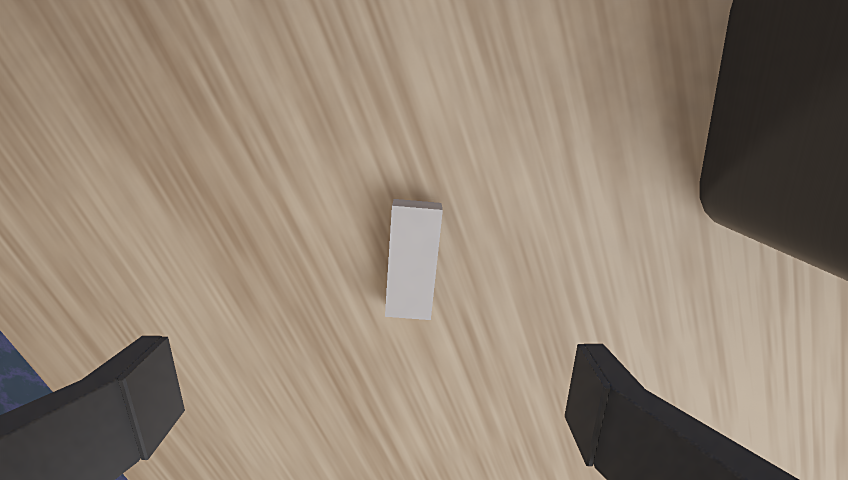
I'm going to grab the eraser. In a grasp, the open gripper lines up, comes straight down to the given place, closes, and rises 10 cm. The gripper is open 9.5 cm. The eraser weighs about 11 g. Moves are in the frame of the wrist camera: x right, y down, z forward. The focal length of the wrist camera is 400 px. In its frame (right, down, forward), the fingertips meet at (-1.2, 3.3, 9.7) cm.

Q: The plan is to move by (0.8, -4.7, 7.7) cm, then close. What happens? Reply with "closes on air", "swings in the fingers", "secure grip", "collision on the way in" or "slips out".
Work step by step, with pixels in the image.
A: Open fingertips: (304, 205) and (522, 210)
Their height above the table: 0.6 cm
Way in: clear.
The fingers overlap it by 0.6 cm from their tips.
Width at the pads: 2.1 cm
Once gripped, the pads press on it head-on.
Weight: about 11 g
Center of mass: (412, 260), 2.2 cm horizontally from the middle of where it's gripped
The pads can hold that.
Answer: secure grip
